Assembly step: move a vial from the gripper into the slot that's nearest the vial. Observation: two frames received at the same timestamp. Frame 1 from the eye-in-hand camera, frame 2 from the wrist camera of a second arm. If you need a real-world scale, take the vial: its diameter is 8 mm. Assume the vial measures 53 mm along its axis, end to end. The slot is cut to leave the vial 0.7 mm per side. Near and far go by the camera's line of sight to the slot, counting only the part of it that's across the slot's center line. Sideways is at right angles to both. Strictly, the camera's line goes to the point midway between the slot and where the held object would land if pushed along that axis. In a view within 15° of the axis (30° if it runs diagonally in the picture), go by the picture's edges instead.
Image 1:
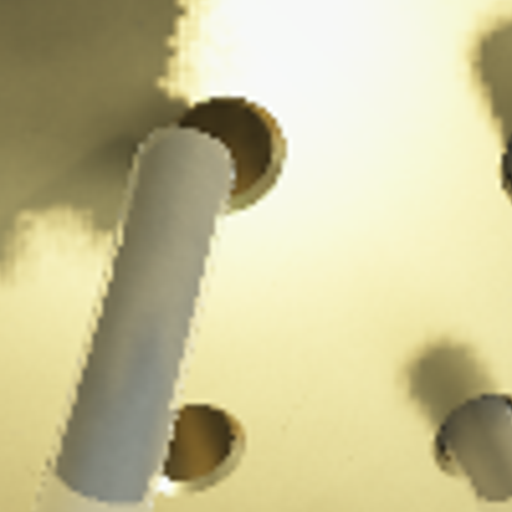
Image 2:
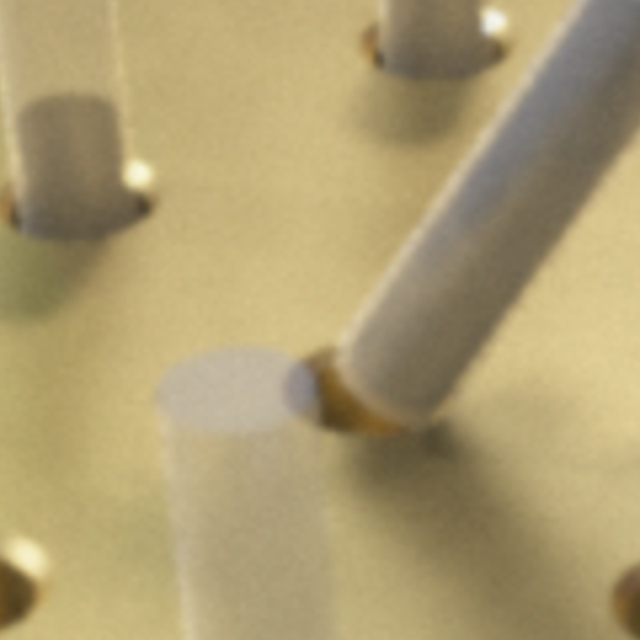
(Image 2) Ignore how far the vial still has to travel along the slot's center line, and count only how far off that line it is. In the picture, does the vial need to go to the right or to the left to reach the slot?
It needs to go to the left.

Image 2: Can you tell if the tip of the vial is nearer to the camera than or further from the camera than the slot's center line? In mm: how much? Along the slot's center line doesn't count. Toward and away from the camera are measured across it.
3.6 mm nearer

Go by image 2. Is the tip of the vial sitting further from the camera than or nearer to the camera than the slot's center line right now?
nearer

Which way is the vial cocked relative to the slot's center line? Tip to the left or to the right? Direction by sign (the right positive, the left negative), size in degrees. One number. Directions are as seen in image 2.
-34

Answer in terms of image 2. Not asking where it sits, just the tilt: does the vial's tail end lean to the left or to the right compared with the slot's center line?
right

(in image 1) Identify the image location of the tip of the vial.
(188, 155)

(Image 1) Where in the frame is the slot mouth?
(222, 157)

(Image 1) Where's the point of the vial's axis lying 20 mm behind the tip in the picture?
(133, 365)

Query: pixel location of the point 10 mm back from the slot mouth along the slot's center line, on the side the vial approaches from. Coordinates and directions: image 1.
(254, 217)

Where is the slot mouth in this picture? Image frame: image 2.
(371, 386)

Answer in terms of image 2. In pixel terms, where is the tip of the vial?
(387, 387)

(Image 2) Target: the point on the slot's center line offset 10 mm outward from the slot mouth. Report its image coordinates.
(359, 249)

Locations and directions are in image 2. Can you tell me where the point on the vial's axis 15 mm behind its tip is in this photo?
(511, 211)

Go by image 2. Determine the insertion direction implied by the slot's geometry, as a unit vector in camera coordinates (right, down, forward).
[-0.01, 0.74, 0.68]

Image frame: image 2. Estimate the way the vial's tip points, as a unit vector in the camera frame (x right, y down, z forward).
[-0.57, 0.63, 0.54]

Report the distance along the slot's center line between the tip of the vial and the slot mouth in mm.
2.2 mm

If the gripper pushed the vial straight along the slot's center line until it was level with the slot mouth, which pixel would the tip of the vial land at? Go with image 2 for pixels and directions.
(389, 416)

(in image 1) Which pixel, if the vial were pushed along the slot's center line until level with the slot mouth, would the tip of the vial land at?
(182, 143)

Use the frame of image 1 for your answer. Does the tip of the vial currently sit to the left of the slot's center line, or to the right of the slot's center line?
left
